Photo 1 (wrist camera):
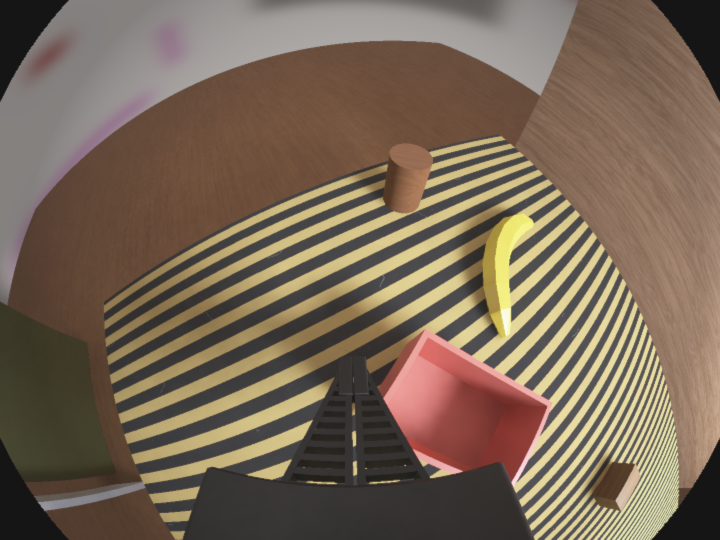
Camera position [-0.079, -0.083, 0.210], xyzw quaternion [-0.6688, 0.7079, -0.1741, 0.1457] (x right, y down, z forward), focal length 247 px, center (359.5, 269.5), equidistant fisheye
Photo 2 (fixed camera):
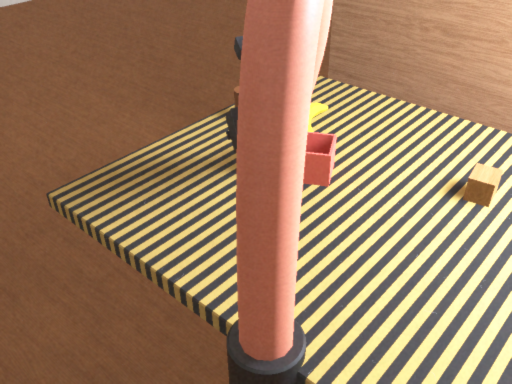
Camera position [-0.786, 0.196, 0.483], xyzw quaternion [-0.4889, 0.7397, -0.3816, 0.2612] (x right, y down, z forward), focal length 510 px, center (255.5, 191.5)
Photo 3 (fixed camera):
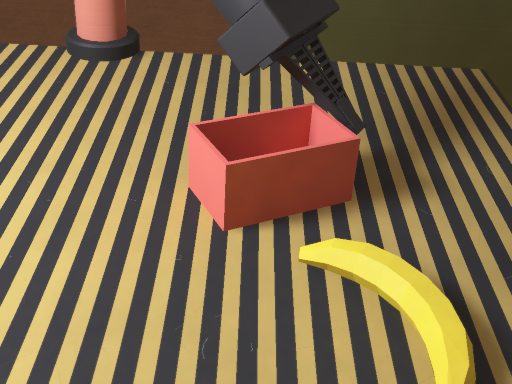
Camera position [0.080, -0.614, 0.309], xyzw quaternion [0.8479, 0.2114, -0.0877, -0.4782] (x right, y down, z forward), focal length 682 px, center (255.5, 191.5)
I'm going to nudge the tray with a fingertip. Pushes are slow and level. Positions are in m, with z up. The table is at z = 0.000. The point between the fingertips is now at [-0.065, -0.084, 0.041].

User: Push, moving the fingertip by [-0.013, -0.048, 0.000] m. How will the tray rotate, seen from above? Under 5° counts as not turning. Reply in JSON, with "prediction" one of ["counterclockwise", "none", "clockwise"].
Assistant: {"prediction": "clockwise"}

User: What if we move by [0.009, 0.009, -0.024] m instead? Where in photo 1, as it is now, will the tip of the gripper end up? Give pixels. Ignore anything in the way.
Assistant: [340, 352]

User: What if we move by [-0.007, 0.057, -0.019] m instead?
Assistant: [278, 374]

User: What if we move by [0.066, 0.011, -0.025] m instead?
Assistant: [335, 286]

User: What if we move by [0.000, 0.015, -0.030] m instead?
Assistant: [334, 365]

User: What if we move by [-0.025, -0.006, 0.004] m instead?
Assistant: [364, 397]

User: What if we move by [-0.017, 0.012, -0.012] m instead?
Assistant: [337, 387]

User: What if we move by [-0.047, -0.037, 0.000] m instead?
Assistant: [412, 423]

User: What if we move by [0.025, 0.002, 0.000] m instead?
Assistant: [347, 326]
